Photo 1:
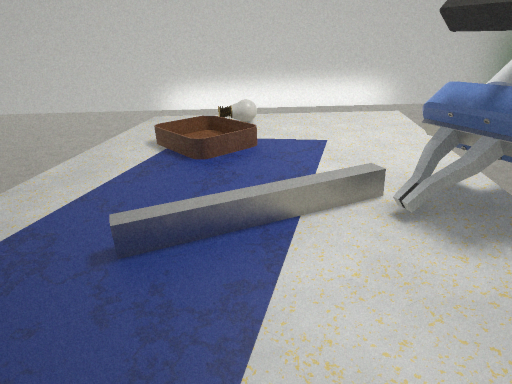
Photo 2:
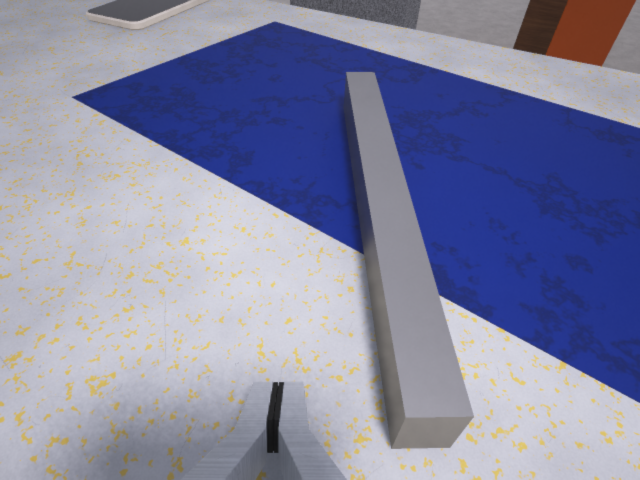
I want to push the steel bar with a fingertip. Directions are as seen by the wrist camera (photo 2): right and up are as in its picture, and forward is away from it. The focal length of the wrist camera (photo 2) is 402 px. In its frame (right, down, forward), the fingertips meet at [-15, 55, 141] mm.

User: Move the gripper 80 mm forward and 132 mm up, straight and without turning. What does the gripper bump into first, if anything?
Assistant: Nothing
